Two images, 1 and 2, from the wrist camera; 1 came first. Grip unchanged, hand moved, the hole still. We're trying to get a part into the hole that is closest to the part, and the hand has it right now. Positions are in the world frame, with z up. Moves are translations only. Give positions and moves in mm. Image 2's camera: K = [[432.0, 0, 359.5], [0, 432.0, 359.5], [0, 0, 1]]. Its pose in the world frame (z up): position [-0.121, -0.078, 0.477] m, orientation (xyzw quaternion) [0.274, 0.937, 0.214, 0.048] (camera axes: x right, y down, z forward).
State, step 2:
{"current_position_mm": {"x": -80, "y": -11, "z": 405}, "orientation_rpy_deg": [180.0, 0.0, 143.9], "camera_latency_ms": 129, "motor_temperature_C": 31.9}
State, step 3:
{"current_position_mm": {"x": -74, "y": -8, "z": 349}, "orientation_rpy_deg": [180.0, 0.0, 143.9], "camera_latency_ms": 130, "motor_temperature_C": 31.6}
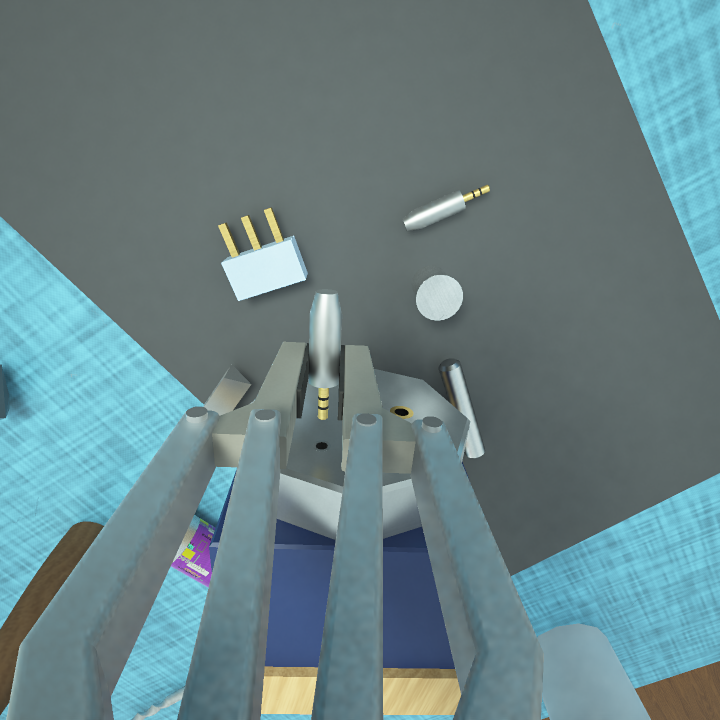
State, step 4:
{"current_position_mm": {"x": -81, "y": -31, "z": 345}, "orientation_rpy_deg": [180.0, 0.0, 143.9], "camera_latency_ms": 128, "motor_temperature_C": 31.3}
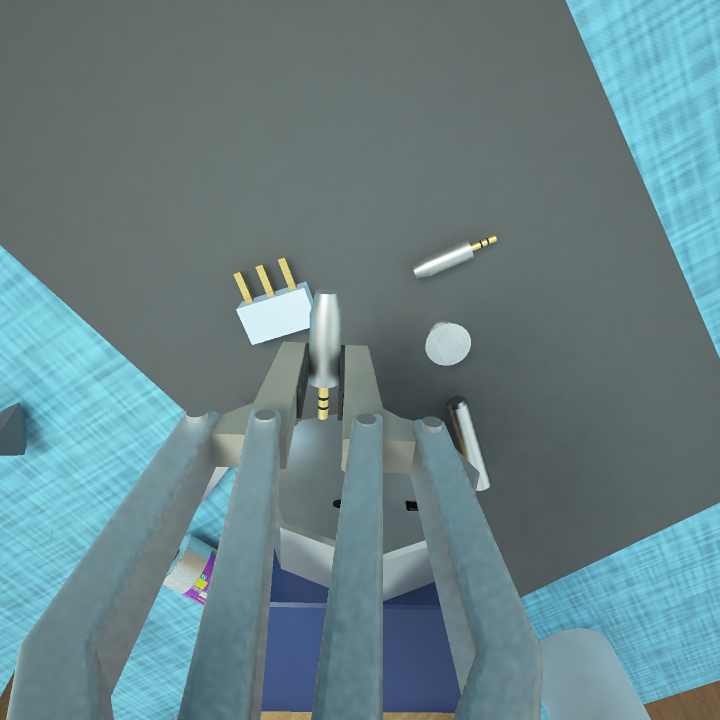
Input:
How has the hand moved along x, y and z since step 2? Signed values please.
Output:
{"x": -1, "y": -20, "z": -60}

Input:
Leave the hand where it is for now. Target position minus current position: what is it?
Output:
{"x": 0, "y": 0, "z": 0}

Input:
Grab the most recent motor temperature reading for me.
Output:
31.3 C
